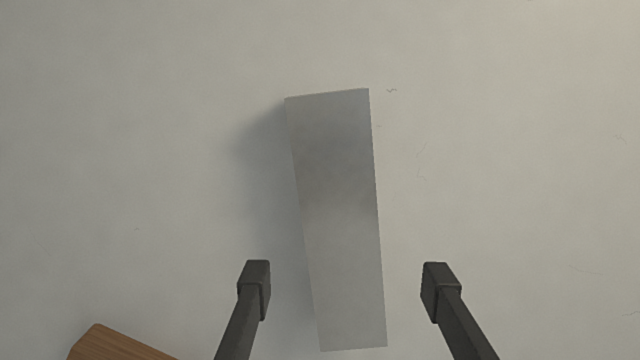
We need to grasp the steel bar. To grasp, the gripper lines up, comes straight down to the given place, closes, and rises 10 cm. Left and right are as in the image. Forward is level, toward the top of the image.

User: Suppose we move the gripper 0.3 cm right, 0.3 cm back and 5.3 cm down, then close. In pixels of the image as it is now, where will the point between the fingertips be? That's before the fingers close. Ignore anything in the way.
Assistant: (344, 234)

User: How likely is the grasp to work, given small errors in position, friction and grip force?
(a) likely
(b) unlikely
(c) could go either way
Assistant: c

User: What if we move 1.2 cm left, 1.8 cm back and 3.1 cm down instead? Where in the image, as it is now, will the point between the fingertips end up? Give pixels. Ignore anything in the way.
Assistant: (319, 276)

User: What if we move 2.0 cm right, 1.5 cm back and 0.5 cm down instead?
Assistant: (386, 301)

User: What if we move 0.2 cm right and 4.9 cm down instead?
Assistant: (343, 232)

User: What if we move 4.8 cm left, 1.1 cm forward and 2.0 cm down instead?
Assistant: (248, 236)
